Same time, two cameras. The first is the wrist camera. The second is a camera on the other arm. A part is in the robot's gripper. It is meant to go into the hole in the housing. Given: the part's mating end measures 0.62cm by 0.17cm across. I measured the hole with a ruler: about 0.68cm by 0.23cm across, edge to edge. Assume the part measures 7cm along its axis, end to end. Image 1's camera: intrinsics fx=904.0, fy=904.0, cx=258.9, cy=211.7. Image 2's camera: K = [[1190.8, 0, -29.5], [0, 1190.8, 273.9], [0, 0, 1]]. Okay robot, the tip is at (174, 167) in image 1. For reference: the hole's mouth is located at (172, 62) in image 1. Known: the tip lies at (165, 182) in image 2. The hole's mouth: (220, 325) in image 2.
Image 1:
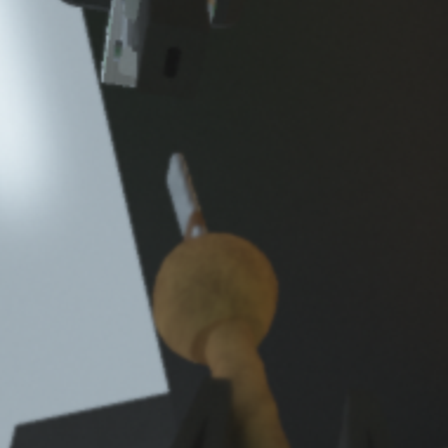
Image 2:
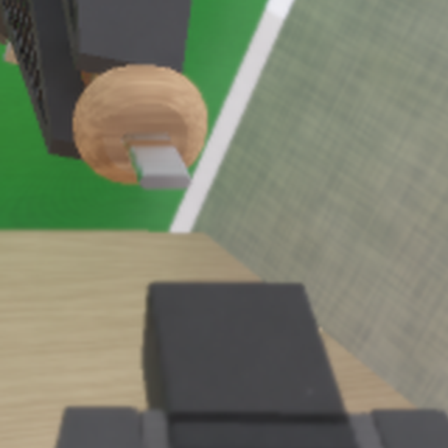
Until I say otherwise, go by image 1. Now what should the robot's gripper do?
Tilt the part's back end 12° left, pivoting on its tip. Move the part 0.0026 m away from the camera. Then push it straight in.

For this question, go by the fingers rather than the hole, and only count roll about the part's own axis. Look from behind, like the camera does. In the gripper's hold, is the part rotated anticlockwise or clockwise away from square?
It's rotated clockwise by 13 degrees.

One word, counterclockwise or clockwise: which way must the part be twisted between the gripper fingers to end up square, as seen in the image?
counterclockwise

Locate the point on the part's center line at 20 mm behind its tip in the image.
(207, 274)

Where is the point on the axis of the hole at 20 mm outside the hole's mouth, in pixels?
(172, 146)

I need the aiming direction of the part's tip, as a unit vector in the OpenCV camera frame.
[-0.27, -0.74, 0.62]

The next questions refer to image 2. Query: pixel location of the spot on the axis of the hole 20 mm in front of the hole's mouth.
(195, 215)

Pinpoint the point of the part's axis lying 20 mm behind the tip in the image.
(143, 133)

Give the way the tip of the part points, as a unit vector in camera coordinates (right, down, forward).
[-0.01, 0.39, -0.92]

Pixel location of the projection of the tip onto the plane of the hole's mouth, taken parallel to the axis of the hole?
(193, 324)

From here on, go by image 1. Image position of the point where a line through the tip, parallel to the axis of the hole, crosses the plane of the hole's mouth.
(173, 50)
